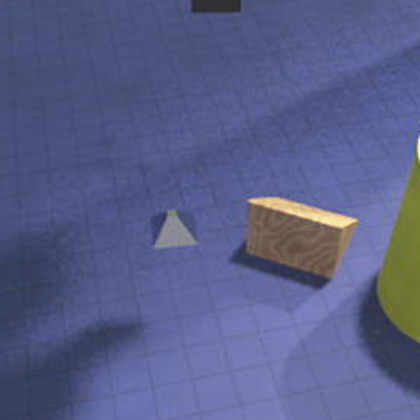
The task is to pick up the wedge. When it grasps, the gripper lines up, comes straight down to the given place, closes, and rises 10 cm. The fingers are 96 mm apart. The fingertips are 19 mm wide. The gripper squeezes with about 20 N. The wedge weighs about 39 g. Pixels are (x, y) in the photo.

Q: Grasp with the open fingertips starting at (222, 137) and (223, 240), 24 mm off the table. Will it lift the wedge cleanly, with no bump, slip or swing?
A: No
